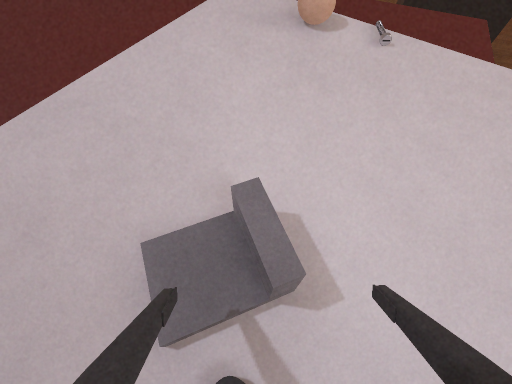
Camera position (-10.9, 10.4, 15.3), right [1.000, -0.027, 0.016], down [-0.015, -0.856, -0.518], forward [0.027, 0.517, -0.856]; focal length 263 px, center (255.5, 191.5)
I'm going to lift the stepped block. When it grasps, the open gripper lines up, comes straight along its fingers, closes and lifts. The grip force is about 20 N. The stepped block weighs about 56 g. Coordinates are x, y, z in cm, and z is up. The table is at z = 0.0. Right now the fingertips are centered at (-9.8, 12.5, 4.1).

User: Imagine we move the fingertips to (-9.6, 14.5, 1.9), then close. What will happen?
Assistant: It's held firmly, and lifts cleanly.
